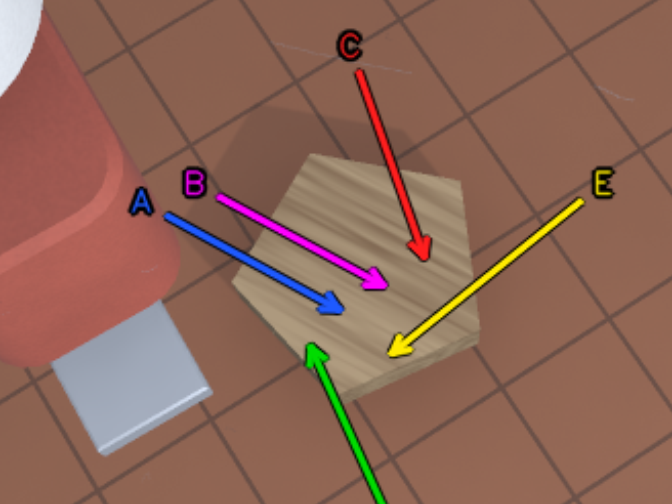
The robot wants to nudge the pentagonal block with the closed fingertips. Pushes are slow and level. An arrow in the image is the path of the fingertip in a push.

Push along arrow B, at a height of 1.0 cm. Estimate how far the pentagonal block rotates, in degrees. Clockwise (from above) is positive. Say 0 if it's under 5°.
0
